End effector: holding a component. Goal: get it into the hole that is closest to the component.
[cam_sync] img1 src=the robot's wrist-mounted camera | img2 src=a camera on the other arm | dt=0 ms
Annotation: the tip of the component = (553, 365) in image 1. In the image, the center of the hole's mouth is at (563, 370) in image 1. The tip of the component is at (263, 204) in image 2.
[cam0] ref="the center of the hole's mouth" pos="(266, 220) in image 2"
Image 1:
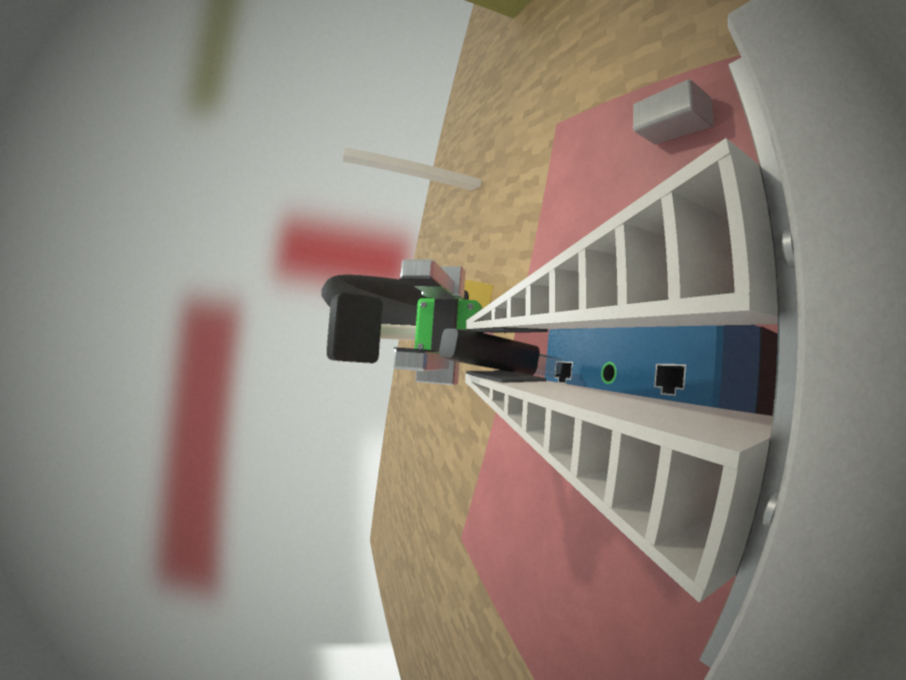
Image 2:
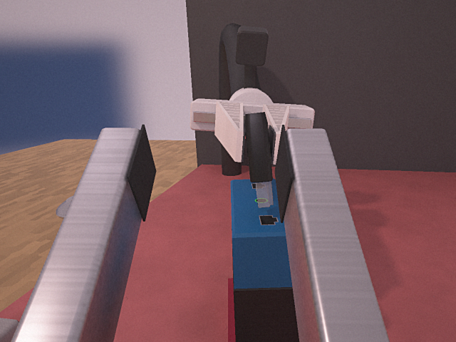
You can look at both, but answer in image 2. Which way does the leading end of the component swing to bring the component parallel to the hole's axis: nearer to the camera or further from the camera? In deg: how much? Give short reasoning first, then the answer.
If it were straight, the component would be seen about 68° from end-on
It's seen about 74° from end-on
Its tail end leans 74 - 68 = 6° further from the camera, so its leading end points nearer to the camera
Answer: Further, 6°
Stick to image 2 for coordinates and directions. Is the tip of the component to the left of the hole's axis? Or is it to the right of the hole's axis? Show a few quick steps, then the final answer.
Leading end at (263, 204), hole at (266, 220)
Gap along the axis ≈ 8.2 mm
Pushed straight in, it lands at (263, 217)
Its miss has a component of 3.1 px to the left
Scale that way ≈ 1.73 px/mm
Offset = 3.1 / 1.73 = 1.8 mm
Answer: Left
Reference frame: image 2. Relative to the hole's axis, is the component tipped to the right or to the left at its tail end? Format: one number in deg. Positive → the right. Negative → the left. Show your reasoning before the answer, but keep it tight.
Leading end at (263, 204)
50 mm back along its center line: (255, 118)
If it were straight, that would be at (262, 118)
The difference has a component of 7.2 px to the left
At about 1.84 px/mm, that's 7.2 / 1.84 = 3.9 mm
Its tail end leans asin(3.9 / 50) = 4° that way, so its leading end points to the right
Answer: -4
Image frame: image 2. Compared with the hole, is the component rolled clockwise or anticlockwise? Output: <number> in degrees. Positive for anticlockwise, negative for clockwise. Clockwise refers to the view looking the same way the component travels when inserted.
-2
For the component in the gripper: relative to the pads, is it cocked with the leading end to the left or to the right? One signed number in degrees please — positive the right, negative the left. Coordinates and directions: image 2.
10
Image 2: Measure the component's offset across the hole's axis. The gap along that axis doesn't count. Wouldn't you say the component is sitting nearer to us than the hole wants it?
No
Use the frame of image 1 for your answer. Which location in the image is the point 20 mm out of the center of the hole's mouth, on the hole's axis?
(527, 366)
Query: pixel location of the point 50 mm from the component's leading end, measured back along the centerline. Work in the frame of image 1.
(454, 344)
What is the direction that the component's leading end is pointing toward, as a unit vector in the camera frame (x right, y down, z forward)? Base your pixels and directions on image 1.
[0.88, 0.20, 0.43]
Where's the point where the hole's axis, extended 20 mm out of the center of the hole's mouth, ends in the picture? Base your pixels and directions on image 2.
(266, 187)
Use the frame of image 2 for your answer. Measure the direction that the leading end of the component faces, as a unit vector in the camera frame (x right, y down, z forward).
[0.11, 0.98, 0.15]
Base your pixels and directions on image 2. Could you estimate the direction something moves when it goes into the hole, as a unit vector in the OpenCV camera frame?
[0.05, 0.96, 0.27]
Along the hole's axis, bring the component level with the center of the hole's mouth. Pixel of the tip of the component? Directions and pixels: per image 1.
(567, 367)
